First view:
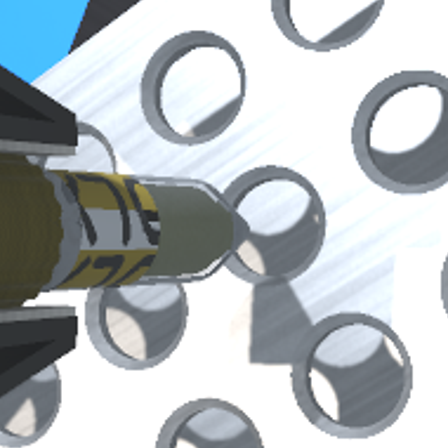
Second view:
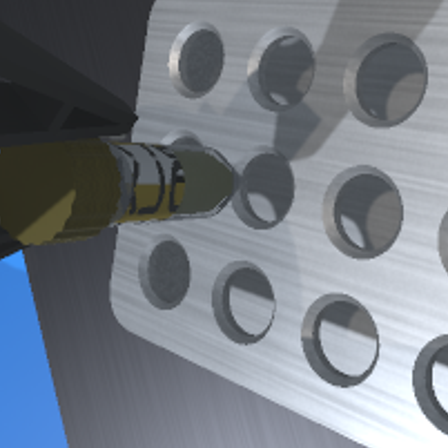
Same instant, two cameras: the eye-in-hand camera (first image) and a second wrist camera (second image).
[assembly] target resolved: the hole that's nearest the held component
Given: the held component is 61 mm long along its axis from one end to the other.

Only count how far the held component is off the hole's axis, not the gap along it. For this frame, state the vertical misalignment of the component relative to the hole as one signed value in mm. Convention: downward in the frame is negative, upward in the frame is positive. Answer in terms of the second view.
+1.1 mm
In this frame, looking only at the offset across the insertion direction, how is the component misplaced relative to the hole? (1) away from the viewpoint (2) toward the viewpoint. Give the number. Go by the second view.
2
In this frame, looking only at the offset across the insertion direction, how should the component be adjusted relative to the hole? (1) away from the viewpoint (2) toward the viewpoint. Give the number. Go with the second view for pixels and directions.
1
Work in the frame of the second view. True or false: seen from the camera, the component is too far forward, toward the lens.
True
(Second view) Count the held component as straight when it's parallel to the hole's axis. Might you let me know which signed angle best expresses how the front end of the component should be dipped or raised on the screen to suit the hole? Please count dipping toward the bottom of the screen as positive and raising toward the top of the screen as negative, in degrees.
+2°
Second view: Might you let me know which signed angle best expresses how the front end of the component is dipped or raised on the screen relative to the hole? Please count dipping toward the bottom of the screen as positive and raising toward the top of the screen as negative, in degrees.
-2°
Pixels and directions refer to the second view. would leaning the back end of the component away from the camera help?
yes
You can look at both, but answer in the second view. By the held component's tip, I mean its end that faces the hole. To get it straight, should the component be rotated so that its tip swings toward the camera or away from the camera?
Toward the camera
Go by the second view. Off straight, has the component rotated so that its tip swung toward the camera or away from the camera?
Away from the camera
